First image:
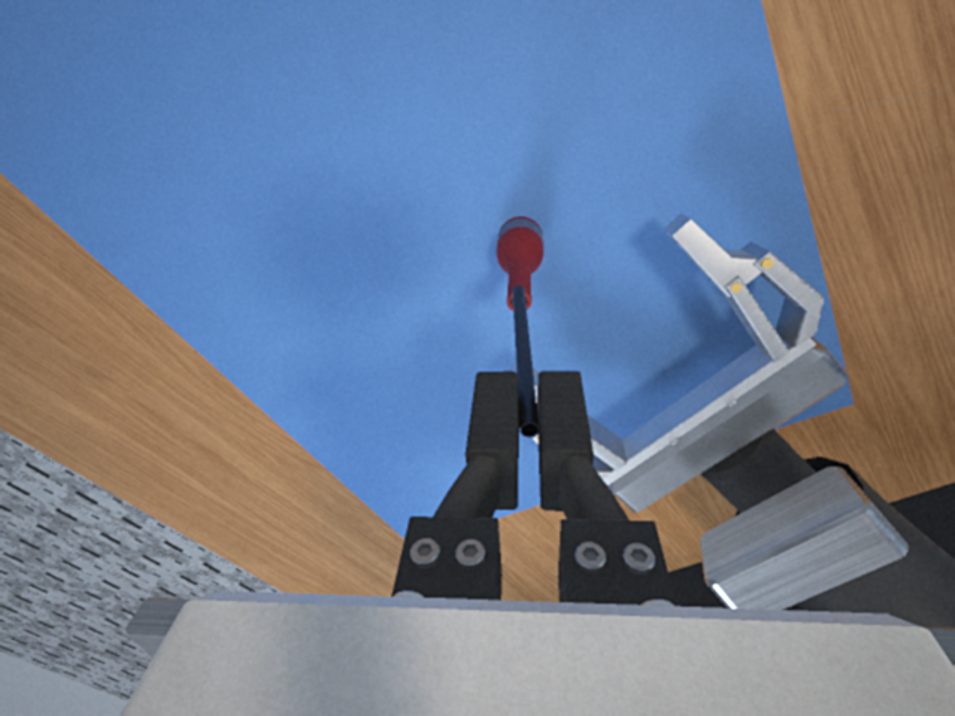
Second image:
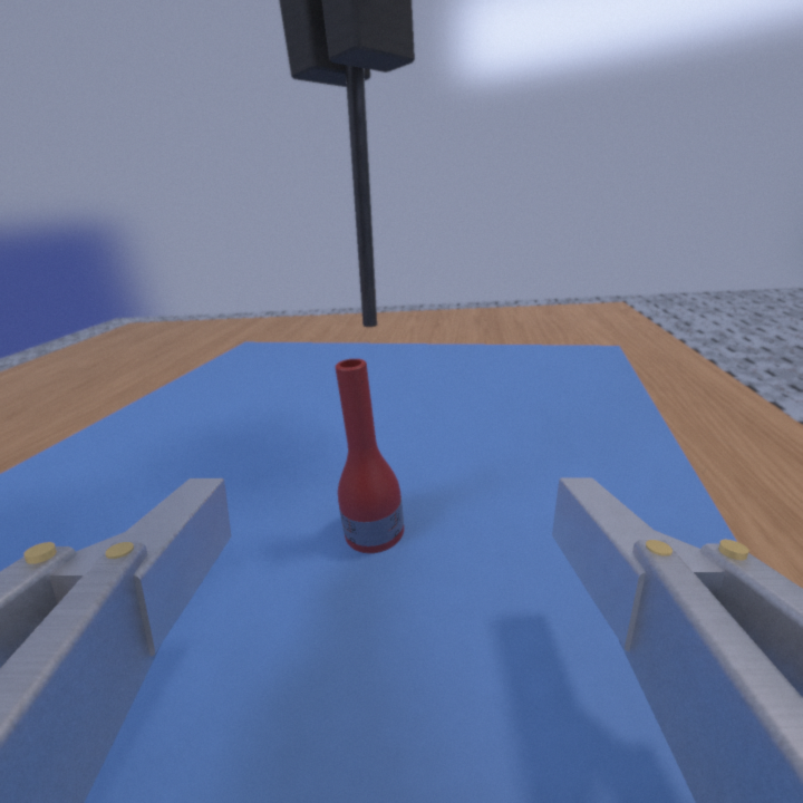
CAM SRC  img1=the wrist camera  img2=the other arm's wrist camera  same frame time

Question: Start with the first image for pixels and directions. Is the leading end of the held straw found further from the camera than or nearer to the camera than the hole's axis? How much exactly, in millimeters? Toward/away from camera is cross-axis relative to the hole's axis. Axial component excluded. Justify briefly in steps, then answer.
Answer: The first image: tip at [518, 291], hole at [519, 302]
The second image: tip at [370, 325], hole at [350, 363]
Let g be the gap along the axis, d the offset away from the first image's camera, and s the offset to the right in the first image
s ≈ -0.4 mm
In the first image it looks -4.4 mm out along the axis: 0.47 g + 0.88 d = -4.4
In the second image it looks 12.0 mm out along the axis: 0.94 g - 0.2 d - 0.28 s = 12.0
Solving: g = 10.4 mm, d = -10.6 mm
Answer: 10.6 mm nearer
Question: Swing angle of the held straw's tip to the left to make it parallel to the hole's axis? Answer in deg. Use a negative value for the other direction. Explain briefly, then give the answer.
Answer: Tip at [518, 291]
50 mm back along its center line: [524, 360]
If it were straight, that would be at [516, 364]
The difference has a component of 7.0 px to the right
At about 3.26 px/mm, that's 7.0 / 3.26 = 2.1 mm
Its tail end leans asin(2.1 / 50) = 2° that way, so its tip points to the left
Answer: -2
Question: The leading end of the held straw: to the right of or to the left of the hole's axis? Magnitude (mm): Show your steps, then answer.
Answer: Tip at [518, 291], hole at [519, 302]
Gap along the axis ≈ 10.4 mm
Pushed straight in, it lands at [518, 279]
Its miss has a component of 0.9 px to the left
Scale that way ≈ 2.4 px/mm
Offset = 0.9 / 2.4 = 0.4 mm
Answer: 0.4 mm left
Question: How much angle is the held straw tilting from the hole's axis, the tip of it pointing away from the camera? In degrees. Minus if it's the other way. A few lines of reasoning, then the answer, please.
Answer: If it were straight, the held straw would be seen about 27° from end-on
It's seen about 25° from end-on
Its tail end leans 27 - 25 = 2° nearer to the camera, so its tip points further from the camera
Answer: +2
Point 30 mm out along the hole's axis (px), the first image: [518, 340]
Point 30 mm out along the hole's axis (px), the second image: [337, 270]
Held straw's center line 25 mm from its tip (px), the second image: [365, 246]
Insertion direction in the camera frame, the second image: [0.08, 0.89, 0.44]
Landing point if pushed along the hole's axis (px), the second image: [373, 354]
